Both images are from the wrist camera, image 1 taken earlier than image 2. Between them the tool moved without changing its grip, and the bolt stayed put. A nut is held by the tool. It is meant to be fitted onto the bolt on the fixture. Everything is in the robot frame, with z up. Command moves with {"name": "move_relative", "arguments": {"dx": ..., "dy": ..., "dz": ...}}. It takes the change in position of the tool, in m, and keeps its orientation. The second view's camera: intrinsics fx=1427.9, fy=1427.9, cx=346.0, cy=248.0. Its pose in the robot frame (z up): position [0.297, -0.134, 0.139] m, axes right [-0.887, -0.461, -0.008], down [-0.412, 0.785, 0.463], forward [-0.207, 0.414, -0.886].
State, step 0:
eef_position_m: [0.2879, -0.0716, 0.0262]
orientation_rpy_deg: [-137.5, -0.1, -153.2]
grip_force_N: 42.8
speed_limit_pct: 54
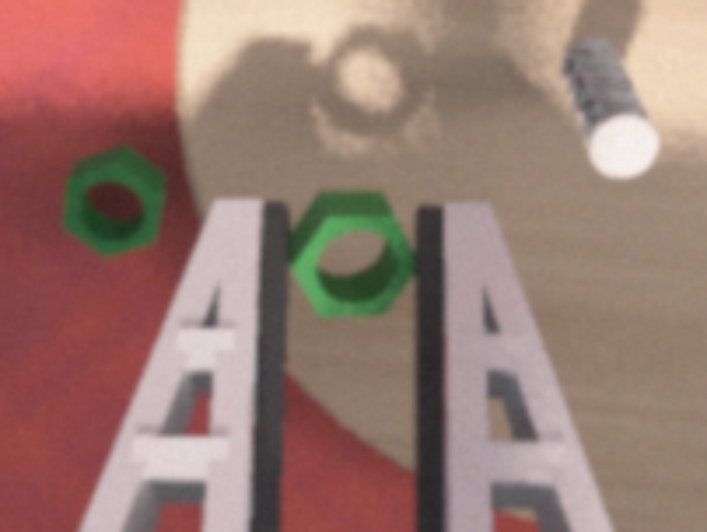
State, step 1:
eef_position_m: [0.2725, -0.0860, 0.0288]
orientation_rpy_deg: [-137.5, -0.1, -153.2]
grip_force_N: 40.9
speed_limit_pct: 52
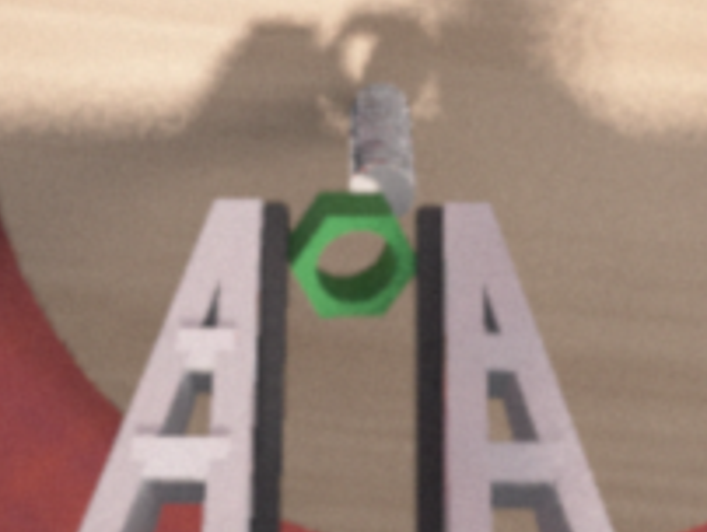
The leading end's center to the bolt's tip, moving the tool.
{"name": "move_relative", "arguments": {"dx": -0.0017, "dy": -0.0038, "dz": -0.0037}}

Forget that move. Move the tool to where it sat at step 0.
{"name": "move_relative", "arguments": {"dx": 0.0154, "dy": 0.0144, "dz": -0.0026}}
